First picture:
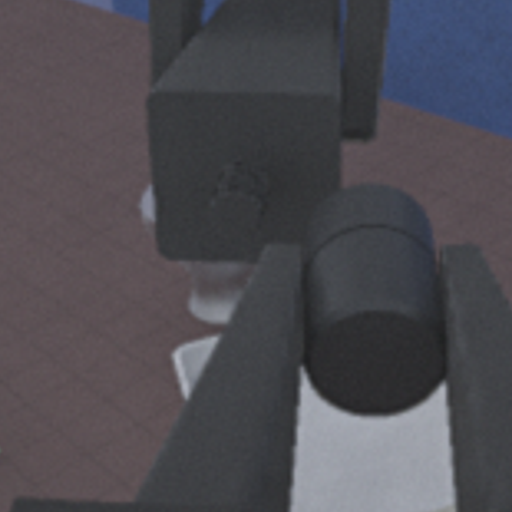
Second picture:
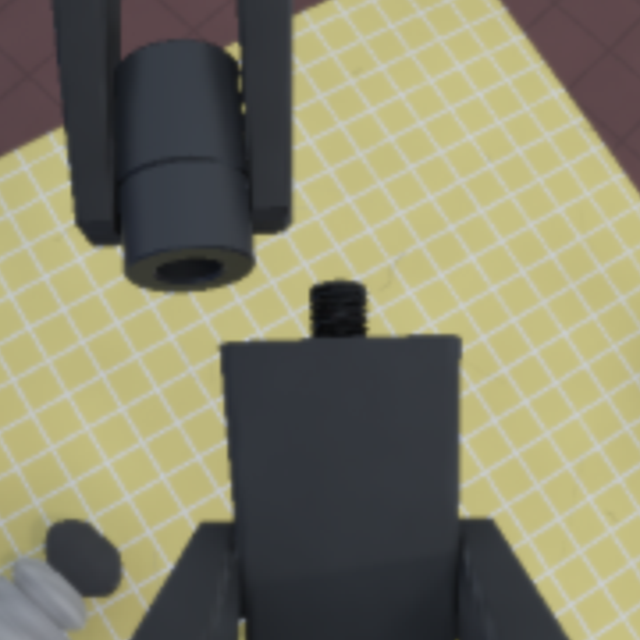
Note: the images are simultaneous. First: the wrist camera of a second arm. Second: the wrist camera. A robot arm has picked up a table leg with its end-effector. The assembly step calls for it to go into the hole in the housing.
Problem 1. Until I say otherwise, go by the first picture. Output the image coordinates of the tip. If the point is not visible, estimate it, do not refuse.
(235, 215)
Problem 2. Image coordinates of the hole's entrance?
(369, 237)
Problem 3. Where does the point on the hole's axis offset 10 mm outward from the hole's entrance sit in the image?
(368, 204)
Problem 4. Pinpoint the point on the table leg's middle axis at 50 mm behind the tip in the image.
(274, 82)
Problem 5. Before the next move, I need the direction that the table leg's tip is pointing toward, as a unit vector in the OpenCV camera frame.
[-0.04, 0.39, -0.92]
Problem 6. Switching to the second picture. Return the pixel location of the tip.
(337, 288)
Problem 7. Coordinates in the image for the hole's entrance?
(189, 271)
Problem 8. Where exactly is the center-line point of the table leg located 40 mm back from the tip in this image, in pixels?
(348, 592)
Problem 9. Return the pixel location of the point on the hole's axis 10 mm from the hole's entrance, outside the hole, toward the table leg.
(195, 342)
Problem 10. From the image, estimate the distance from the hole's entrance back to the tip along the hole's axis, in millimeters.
4.9 mm
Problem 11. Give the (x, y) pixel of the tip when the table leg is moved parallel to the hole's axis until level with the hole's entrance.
(334, 254)
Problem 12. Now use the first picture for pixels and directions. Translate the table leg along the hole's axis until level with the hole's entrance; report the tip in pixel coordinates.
(232, 232)
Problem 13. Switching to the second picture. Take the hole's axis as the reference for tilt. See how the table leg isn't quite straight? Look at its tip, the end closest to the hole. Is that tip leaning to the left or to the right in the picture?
Right
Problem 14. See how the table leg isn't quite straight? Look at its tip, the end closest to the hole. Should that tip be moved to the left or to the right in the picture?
Left
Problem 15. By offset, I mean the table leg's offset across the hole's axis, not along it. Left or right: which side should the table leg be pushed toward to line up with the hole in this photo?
left
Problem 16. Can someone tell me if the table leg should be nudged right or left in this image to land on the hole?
It should be nudged left.
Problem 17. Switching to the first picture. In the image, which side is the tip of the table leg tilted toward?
Left
